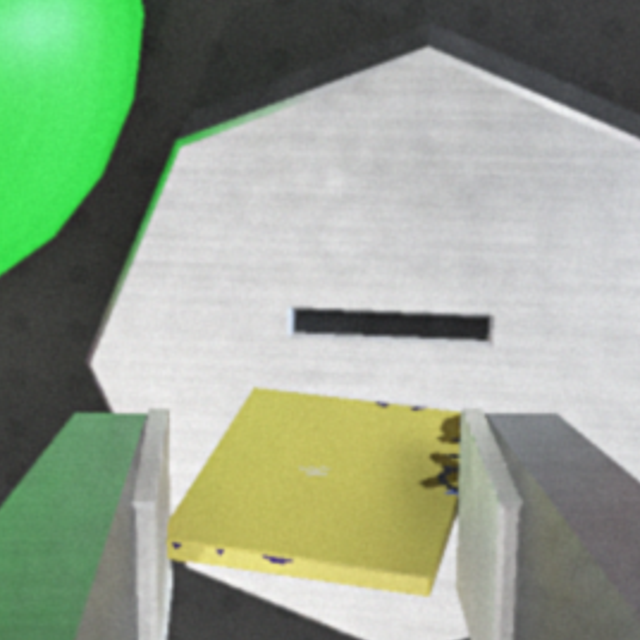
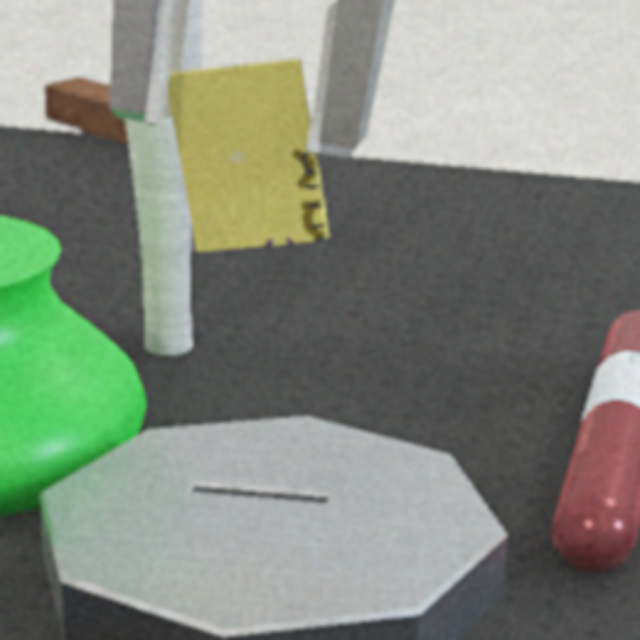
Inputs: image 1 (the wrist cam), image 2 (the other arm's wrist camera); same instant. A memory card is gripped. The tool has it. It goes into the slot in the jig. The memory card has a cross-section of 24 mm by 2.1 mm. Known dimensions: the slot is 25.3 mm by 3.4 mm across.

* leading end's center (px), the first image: (367, 408)
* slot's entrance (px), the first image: (390, 326)
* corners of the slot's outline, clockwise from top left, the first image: (291, 310), (490, 318), (488, 343), (291, 334)
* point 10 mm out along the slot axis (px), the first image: (387, 358)
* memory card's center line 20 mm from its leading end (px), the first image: (322, 501)
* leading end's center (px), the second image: (262, 244)
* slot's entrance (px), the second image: (258, 492)
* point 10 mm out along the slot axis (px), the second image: (258, 443)
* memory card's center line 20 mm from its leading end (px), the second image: (243, 134)
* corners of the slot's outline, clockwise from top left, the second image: (194, 482), (327, 493), (324, 502), (190, 490)
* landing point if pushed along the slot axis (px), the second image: (261, 469)
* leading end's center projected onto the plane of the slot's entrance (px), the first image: (382, 254)

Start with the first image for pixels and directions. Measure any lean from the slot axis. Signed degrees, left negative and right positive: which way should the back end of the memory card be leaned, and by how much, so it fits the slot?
+9°

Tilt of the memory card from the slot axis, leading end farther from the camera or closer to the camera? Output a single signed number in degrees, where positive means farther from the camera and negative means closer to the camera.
-1

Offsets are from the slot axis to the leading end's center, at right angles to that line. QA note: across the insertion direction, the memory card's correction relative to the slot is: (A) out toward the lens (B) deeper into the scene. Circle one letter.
B

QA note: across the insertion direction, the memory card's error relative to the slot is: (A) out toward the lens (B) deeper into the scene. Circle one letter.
A

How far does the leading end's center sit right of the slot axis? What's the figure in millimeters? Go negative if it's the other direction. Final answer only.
-1.7

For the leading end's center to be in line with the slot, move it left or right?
right

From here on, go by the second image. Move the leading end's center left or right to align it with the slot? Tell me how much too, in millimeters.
0.6 mm left
